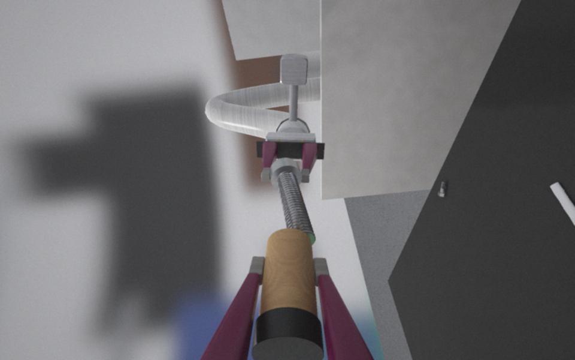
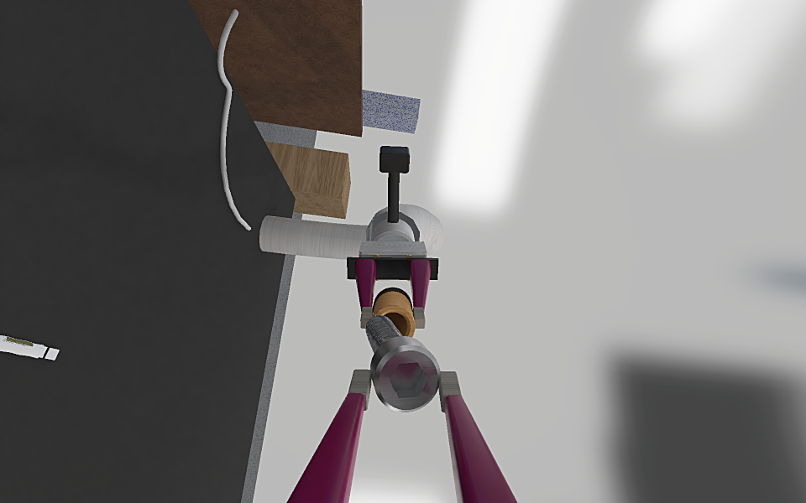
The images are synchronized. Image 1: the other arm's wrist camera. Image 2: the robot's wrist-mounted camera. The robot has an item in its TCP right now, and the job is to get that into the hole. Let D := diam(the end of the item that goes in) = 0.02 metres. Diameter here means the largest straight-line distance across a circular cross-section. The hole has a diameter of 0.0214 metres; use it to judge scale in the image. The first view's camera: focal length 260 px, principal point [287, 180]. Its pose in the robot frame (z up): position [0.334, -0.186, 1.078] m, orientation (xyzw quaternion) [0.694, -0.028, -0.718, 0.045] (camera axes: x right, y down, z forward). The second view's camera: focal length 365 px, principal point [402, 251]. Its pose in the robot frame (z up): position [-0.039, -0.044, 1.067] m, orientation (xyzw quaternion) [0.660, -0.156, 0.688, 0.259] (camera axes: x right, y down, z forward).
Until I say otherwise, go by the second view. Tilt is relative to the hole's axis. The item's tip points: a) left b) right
a
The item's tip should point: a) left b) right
b
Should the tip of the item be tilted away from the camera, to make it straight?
No
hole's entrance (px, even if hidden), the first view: [289, 244]
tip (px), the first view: [303, 241]
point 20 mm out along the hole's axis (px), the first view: [289, 225]
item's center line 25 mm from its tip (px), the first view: [296, 218]
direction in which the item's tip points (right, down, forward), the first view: [0.15, 0.56, -0.82]
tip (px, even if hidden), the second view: [379, 328]
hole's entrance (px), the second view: [392, 327]
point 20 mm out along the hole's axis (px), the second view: [393, 335]
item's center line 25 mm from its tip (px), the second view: [384, 337]
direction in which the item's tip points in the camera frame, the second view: [-0.20, -0.03, 0.98]
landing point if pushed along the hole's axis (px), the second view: [379, 326]
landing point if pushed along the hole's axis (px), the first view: [303, 244]
